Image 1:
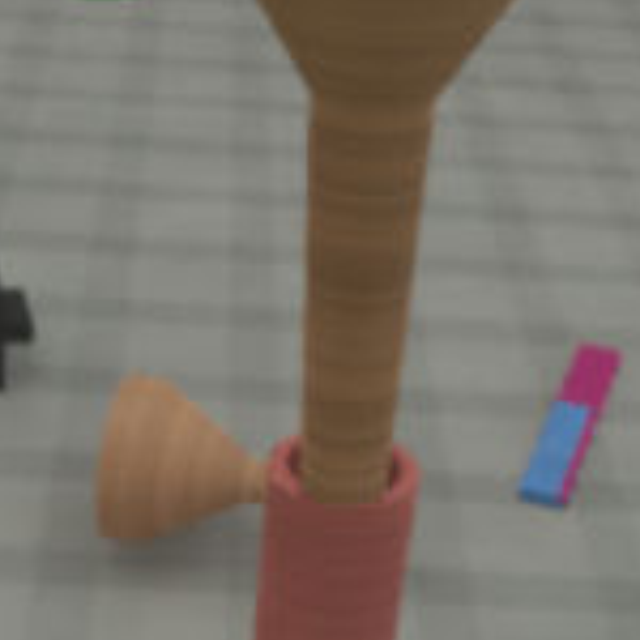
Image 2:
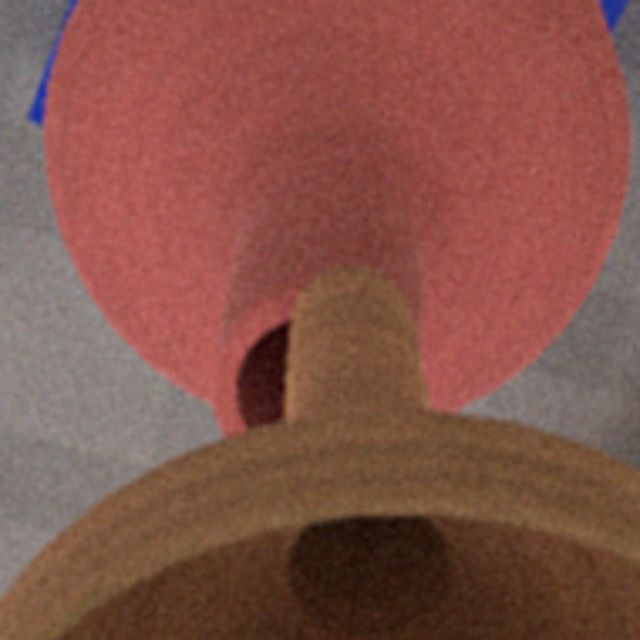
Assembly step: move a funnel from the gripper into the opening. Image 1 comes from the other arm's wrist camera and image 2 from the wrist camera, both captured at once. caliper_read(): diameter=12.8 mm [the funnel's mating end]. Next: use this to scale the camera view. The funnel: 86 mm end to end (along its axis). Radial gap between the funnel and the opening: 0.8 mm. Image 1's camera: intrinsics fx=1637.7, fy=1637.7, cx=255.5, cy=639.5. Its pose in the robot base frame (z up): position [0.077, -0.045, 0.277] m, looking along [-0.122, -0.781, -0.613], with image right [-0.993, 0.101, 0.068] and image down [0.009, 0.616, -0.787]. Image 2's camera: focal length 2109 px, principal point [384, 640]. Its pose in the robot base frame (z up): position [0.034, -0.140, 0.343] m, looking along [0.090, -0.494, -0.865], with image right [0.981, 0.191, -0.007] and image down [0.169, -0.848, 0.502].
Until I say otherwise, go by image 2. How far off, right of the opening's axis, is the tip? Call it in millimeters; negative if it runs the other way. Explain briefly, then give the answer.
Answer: Tip at [351, 323], opening at [317, 393]
Gap along the axis ≈ 2.6 mm
Pushed straight in, it lands at [351, 311]
Its miss has a component of 28.7 px right
Scale that way ≈ 11.48 px/mm
Offset = 28.7 / 11.48 = 2.5 mm
=> 2.5

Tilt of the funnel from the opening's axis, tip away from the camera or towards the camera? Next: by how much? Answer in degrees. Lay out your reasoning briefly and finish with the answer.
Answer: Tip at [351, 323]
50 mm back along its center line: [371, 597]
If it were straight, that would be at [335, 610]
The difference has a component of 14.8 px towards the camera
At about 13.53 px/mm, that's 14.8 / 13.53 = 1.1 mm
Its rear end leans asin(1.1 / 50) = 1° that way, so its tip points away from the camera
=> away, 1 degree

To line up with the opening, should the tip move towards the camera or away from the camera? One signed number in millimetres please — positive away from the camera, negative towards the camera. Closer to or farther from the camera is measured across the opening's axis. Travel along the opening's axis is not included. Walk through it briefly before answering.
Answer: Image 2: tip at [351, 323], opening at [317, 393]
Image 1: tip at [343, 482], opening at [344, 464]
Let g be the gap along the axis, d the offset away from image 2's camera, and s the offset to the right in image 2
s ≈ 2.5 mm
In image 2 it looks -6.2 mm out along the axis: 0.4 g + 0.92 d - 0.02 s = -6.2
In image 1 it looks -2.1 mm out along the axis: 0.85 g + 0.49 d - 0.16 s = -2.1
Solving: g = 2.5 mm, d = -7.8 mm
=> 7.8

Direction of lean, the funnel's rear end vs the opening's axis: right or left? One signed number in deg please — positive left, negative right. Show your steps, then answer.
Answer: Tip at [351, 323]
50 mm back along its center line: [371, 597]
If it were straight, that would be at [335, 610]
The difference has a component of 34.7 px right
At about 15.49 px/mm, that's 34.7 / 15.49 = 2.2 mm
Its rear end leans asin(2.2 / 50) = 3° that way, so its tip points left
=> -3
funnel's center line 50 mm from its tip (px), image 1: [375, 62]
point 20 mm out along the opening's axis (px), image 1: [361, 317]
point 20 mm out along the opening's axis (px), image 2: [308, 493]
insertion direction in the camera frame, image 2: [0.01, -0.50, 0.86]
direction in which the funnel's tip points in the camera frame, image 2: [-0.04, -0.49, 0.87]
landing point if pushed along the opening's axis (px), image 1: [341, 500]

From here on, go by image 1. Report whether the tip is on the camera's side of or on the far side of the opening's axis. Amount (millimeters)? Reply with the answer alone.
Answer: camera's side, 8.2 mm
